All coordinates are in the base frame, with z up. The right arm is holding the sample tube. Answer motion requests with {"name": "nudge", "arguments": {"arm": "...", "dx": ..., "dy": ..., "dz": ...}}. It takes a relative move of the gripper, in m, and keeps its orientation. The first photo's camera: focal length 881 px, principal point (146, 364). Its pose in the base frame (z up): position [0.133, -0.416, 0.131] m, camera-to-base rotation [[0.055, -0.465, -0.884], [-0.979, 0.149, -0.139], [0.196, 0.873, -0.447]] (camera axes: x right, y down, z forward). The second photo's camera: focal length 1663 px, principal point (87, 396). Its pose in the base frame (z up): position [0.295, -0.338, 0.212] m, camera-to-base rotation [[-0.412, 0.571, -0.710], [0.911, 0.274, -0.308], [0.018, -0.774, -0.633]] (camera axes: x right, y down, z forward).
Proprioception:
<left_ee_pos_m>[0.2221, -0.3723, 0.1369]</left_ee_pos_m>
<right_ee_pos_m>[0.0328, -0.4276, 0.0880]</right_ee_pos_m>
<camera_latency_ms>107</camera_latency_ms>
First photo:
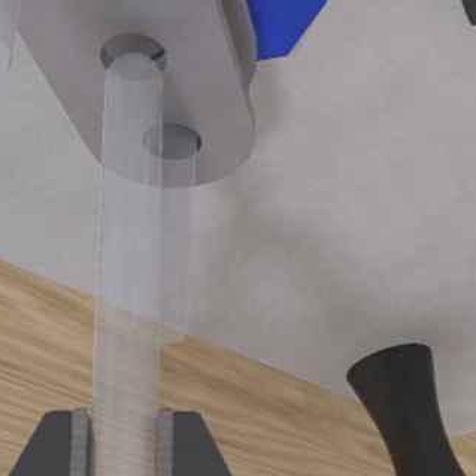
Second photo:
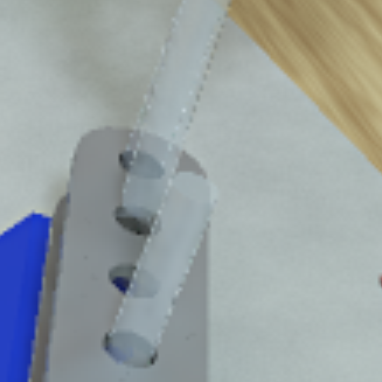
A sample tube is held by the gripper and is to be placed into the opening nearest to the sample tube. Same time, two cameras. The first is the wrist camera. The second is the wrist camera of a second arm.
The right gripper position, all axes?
[0.0328, -0.4276, 0.0880]
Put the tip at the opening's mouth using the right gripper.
{"name": "nudge", "arguments": {"arm": "right", "dx": -0.0013, "dy": -0.0003, "dz": -0.0019}}
